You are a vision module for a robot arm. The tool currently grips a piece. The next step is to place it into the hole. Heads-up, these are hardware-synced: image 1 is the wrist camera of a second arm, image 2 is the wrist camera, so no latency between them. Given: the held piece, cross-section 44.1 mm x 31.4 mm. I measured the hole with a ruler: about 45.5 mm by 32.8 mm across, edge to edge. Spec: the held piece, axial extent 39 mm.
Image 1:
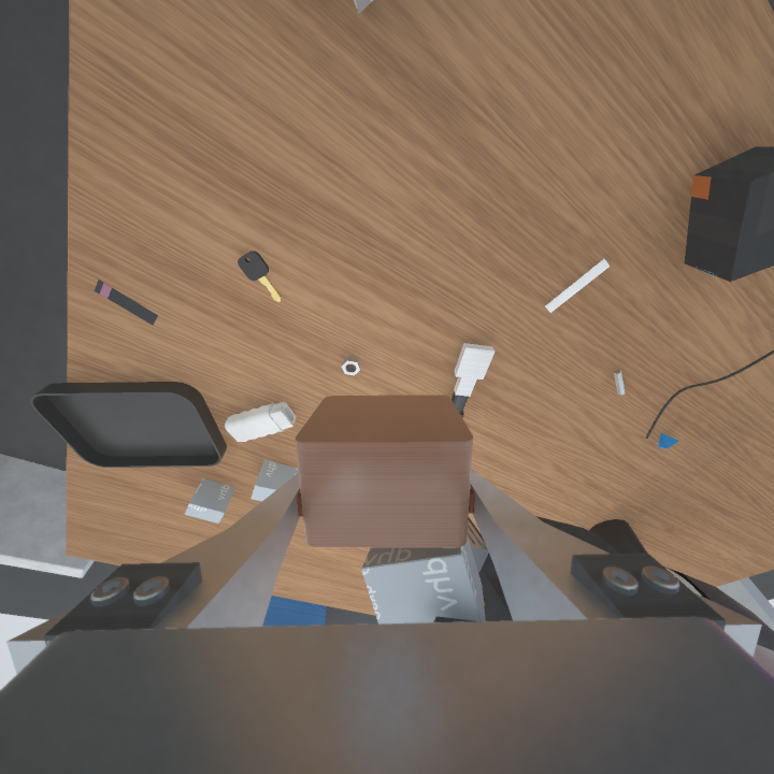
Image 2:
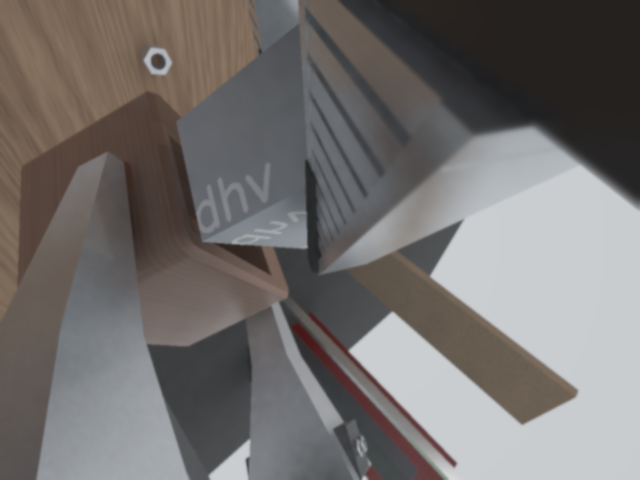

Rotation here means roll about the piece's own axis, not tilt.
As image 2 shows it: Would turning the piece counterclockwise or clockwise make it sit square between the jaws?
clockwise
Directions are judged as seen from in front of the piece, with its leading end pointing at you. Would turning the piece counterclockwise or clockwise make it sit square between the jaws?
counterclockwise
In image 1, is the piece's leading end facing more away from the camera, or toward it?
toward
